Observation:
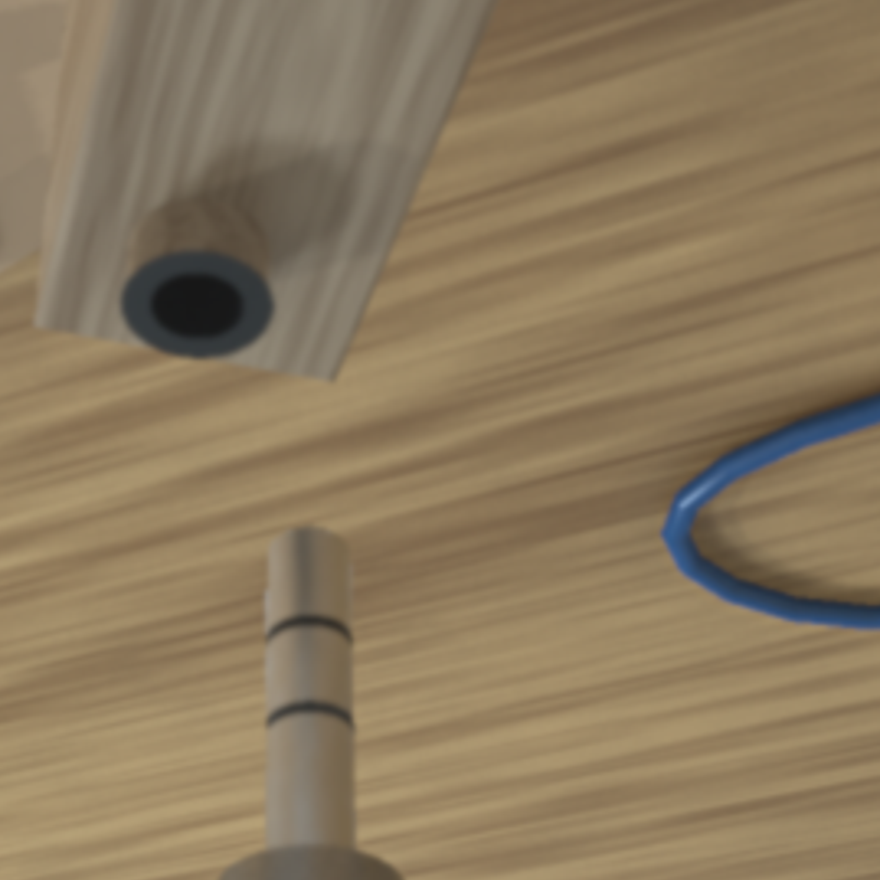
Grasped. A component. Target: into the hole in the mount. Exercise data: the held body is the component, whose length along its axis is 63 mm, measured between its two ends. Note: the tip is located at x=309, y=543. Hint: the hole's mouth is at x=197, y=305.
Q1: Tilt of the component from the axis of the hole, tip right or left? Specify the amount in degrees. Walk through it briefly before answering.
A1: Tip at x=309, y=543
20 mm back along its center line: x=310, y=766
If it were straight, that would be at x=309, y=764
The difference has a component of 0.6 px right
At about 14.05 px/mm, that's 0.6 / 14.05 = 0.0 mm
Its back end leans asin(0.0 / 20) = 0° that way
So: 0 degrees
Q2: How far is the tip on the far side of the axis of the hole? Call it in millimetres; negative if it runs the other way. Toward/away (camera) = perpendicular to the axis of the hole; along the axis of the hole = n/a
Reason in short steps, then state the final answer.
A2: Tip at x=309, y=543, hole at x=197, y=305
Gap along the axis ≈ 6.1 mm
Pushed straight in, it lands at x=308, y=481
Its miss has a component of 173.6 px away from the camera
Scale that way ≈ 8.96 px/mm
Offset = 173.6 / 8.96 = 19.4 mm
So: 19.4
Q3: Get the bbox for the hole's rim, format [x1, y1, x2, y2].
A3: [150, 272, 244, 338]
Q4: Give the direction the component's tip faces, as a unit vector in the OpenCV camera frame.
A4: [0.01, -0.81, 0.59]
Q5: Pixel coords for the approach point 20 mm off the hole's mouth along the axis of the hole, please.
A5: x=188, y=526
